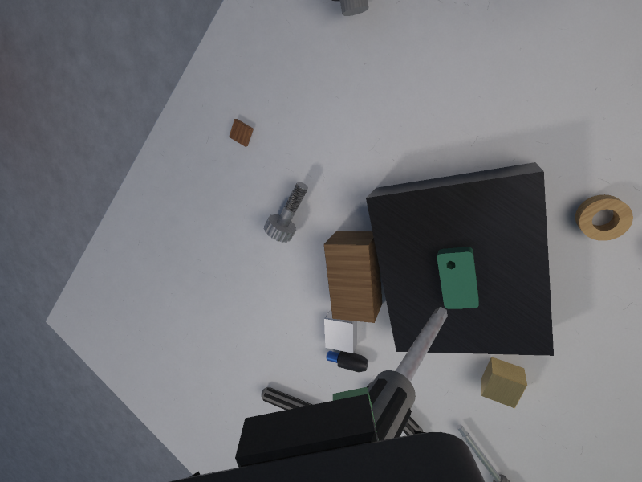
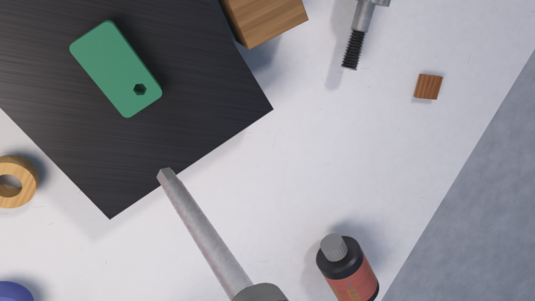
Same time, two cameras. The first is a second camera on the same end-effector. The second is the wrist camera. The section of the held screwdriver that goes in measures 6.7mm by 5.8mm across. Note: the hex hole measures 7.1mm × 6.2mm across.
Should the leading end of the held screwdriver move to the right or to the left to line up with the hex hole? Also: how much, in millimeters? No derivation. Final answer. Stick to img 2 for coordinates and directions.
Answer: 5 mm left
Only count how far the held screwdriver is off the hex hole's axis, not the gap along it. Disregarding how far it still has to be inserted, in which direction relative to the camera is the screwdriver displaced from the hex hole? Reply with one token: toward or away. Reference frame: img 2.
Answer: away
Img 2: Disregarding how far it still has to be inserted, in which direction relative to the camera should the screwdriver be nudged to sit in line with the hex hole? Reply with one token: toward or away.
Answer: toward
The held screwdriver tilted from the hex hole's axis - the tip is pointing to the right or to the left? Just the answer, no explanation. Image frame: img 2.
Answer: left
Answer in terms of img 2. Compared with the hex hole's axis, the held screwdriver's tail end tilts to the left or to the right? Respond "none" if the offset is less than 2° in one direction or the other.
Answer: right
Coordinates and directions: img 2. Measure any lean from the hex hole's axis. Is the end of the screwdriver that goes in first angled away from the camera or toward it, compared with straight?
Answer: toward
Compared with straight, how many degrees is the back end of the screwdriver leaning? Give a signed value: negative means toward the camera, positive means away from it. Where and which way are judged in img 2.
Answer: +3.4°
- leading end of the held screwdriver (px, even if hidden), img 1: [441, 312]
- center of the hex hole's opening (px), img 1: [450, 265]
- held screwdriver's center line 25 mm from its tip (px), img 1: [428, 333]
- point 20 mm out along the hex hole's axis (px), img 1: [449, 276]
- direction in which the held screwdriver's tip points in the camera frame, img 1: [0.51, -0.22, 0.83]
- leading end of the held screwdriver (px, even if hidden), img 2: [165, 174]
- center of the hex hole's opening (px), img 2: [139, 89]
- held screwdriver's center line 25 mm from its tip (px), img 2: [187, 208]
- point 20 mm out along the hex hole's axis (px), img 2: [141, 99]
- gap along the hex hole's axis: 87 mm
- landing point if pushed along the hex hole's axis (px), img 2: [152, 107]
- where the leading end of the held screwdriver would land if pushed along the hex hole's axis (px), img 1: [449, 250]
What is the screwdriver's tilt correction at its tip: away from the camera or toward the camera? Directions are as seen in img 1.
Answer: The tip needs 6.2° toward the camera.
